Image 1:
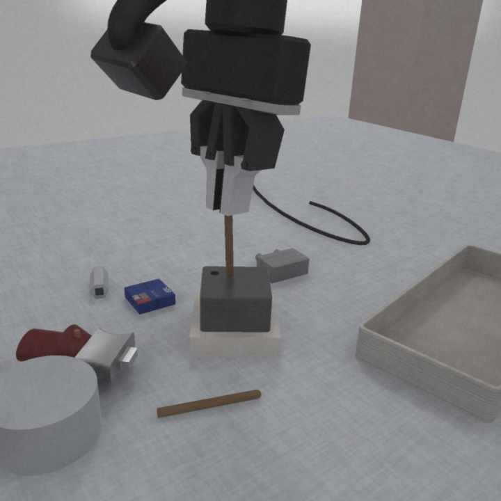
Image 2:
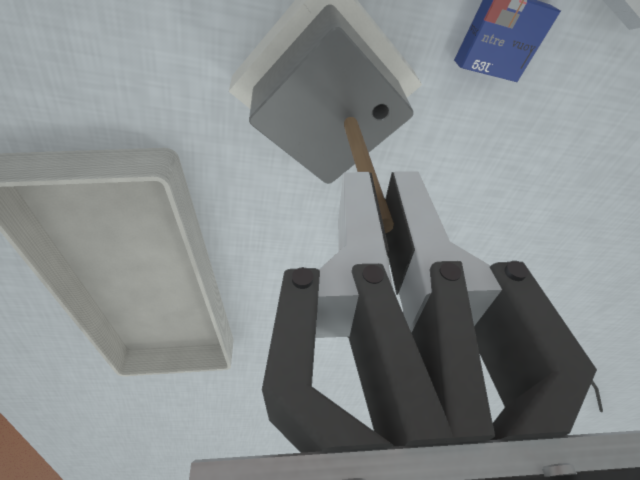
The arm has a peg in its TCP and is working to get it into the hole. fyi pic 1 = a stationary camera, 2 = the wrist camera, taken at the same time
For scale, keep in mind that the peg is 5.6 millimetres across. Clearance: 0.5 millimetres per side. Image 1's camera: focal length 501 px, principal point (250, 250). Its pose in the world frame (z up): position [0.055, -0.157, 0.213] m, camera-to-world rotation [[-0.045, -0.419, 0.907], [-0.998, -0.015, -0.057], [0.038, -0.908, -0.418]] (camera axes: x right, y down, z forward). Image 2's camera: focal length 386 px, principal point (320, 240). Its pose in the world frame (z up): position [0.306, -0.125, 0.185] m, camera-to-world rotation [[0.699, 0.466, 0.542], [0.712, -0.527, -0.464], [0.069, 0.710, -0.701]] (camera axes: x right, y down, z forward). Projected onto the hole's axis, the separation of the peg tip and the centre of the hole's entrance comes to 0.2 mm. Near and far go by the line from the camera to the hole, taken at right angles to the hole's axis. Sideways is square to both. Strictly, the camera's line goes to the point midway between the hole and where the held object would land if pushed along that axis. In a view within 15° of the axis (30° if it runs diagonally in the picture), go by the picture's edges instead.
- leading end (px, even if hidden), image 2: (349, 120)
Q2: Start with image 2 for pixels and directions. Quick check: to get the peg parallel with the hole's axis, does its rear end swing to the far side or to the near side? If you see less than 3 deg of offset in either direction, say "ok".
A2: ok
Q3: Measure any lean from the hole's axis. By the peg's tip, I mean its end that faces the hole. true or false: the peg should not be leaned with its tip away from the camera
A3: true
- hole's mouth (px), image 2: (380, 112)
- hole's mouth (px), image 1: (215, 272)
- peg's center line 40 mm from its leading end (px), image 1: (228, 225)
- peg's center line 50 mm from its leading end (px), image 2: (374, 196)
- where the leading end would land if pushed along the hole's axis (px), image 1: (229, 277)
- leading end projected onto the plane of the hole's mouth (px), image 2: (349, 120)
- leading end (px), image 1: (229, 276)
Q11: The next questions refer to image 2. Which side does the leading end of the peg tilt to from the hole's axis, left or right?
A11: left
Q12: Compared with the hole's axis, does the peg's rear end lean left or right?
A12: right
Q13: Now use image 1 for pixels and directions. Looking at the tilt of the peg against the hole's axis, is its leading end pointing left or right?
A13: right
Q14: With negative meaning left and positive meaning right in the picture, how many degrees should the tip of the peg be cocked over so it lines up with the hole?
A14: -2.5°
